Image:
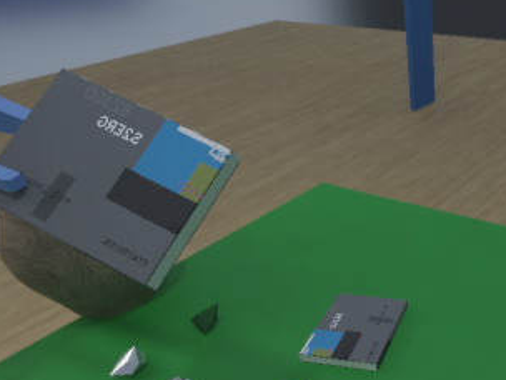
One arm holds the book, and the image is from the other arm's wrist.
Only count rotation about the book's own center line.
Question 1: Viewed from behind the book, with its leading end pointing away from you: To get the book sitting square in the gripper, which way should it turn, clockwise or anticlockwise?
anticlockwise
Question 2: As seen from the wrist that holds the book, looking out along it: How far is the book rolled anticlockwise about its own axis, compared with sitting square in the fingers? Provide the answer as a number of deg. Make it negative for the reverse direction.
-28
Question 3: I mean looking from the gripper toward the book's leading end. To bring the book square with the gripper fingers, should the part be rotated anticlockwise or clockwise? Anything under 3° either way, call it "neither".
anticlockwise
